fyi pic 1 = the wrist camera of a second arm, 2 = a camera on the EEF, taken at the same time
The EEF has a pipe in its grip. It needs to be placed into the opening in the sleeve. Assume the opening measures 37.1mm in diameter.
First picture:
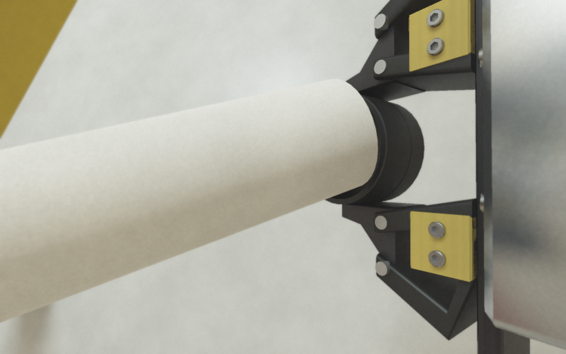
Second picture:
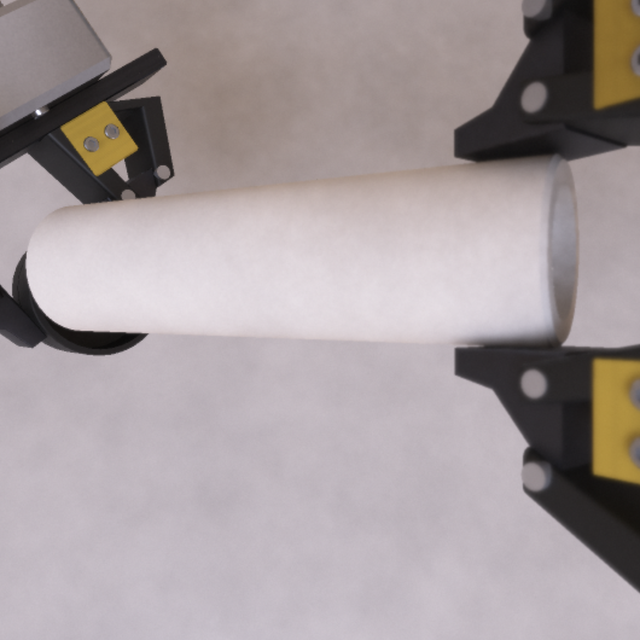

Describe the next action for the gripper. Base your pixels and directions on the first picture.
Swing the pipe's rear end 19° toward the top of the picture and 12° toward the viewer, pivoting on its leading end. Move the pipe 4.7 mm toward the bottom of the picture and 8.6 mm away from the viewer. Then guide it straight in.
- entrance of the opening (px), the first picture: [338, 148]
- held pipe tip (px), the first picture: [339, 135]
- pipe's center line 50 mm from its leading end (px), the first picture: [187, 180]
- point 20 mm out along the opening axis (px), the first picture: [296, 145]
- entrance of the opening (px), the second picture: [101, 289]
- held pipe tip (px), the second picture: [82, 268]
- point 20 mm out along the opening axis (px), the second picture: [124, 286]
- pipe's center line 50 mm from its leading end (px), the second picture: [218, 264]
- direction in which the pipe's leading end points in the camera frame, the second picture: [-0.87, -0.02, 0.49]
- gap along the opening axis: 9.4 mm
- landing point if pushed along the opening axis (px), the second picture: [73, 270]
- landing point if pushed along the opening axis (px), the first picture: [358, 137]
